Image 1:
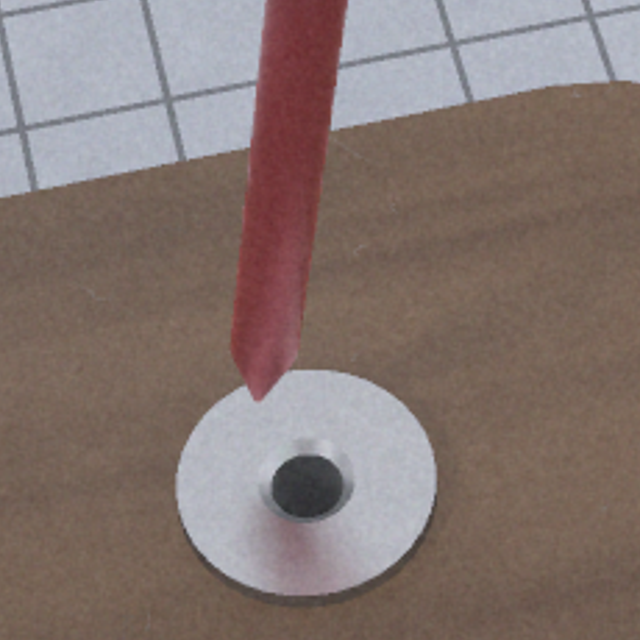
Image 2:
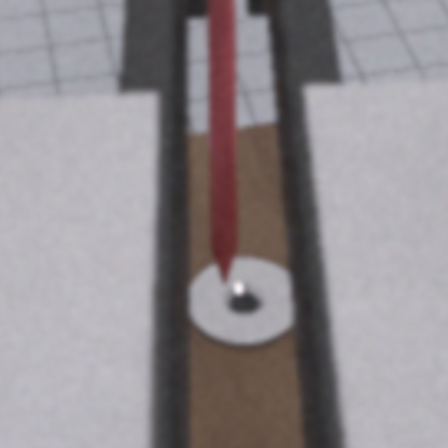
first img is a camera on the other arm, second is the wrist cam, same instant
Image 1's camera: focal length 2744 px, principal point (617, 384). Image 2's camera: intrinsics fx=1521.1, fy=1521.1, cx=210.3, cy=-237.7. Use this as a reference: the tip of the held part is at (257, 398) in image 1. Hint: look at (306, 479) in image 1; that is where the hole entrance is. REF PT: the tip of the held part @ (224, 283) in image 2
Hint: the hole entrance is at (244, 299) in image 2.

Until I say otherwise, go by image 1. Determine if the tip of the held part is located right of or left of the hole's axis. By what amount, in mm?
1.7 mm left
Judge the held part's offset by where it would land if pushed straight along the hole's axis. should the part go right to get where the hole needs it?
yes
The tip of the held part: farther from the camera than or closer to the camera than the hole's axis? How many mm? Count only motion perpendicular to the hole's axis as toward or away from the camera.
2.2 mm farther
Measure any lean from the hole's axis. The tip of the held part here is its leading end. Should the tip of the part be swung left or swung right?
It should be swung right.
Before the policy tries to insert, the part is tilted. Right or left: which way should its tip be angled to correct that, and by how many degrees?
Right, 7.7 degrees
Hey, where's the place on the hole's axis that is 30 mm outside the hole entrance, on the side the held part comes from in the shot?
(258, 88)
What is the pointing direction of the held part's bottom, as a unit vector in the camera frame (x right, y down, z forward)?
[-0.17, 0.51, 0.84]
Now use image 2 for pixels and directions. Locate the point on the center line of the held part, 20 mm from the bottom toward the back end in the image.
(222, 116)
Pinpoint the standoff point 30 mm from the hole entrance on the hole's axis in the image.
(240, 72)
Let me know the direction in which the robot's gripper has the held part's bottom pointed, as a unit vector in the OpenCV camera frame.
[0.01, 0.95, 0.31]
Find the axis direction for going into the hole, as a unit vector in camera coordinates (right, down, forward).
[0.02, 0.90, 0.43]
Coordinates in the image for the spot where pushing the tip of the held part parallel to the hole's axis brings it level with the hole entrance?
(225, 313)
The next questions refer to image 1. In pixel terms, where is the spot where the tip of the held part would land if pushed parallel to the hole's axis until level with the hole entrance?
(264, 443)
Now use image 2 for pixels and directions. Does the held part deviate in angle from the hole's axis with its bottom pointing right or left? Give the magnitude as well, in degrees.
0.6 degrees left
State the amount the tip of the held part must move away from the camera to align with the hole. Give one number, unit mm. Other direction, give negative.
1.9
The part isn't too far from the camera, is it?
No, it isn't.
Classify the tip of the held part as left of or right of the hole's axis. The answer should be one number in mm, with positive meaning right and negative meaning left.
-2.1
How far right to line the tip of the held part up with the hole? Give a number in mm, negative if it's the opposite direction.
2.1
